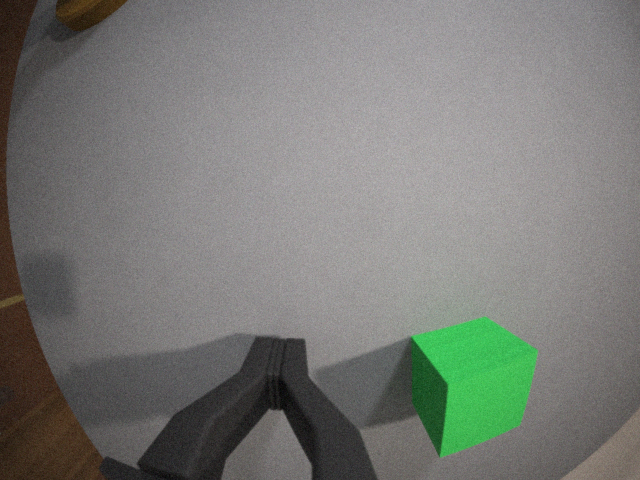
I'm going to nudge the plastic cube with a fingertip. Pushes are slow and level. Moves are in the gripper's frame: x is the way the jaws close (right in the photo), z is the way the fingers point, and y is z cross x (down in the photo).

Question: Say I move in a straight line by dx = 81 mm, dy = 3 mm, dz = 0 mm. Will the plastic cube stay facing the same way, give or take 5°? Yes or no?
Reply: No

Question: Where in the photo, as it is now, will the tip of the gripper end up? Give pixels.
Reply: (444, 355)

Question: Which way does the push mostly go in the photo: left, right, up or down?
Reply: right

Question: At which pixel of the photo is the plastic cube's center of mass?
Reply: (468, 383)
